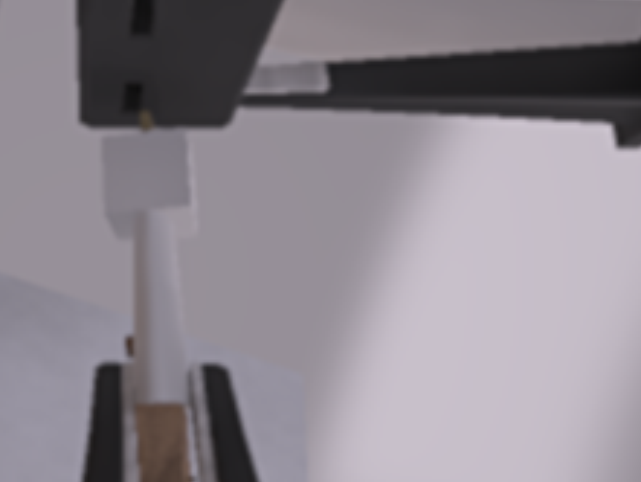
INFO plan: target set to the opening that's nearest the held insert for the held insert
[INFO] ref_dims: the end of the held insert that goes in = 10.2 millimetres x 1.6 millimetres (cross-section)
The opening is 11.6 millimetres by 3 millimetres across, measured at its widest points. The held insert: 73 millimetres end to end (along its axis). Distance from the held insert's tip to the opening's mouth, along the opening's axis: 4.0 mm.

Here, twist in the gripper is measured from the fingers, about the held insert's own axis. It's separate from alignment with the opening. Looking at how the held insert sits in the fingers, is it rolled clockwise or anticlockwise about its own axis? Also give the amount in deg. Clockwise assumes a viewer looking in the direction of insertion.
anticlockwise, 9°
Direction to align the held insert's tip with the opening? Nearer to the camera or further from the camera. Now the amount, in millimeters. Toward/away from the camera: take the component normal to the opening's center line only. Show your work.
Tip at (147, 123), opening at (132, 99)
Gap along the axis ≈ 4.0 mm
Pushed straight in, it lands at (147, 102)
Its miss has a component of 3.5 px further from the camera
Scale that way ≈ 2.51 px/mm
Offset = 3.5 / 2.51 = 1.4 mm
Answer: nearer, 1.4 mm
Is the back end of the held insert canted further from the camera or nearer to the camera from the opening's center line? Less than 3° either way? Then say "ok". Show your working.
If it were straight, the held insert would be seen about 66° from end-on
It's seen about 65° from end-on
Its back end leans 66 - 65 = 1° nearer to the camera, so its tip points further from the camera
Answer: ok
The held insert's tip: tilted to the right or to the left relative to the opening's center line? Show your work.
Tip at (147, 123)
50 mm back along its center line: (163, 413)
If it were straight, that would be at (153, 413)
The difference has a component of 10.0 px to the right
At about 6.26 px/mm, that's 10.0 / 6.26 = 1.6 mm
Its back end leans asin(1.6 / 50) = 2° that way, so its tip points to the left
Answer: left
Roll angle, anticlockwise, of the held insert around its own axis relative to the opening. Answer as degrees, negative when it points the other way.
11
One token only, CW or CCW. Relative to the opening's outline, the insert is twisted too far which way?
CCW
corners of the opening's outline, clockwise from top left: (125, 83), (143, 84), (138, 113), (122, 113)
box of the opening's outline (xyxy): [122, 83, 143, 113]
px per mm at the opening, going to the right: 5.7
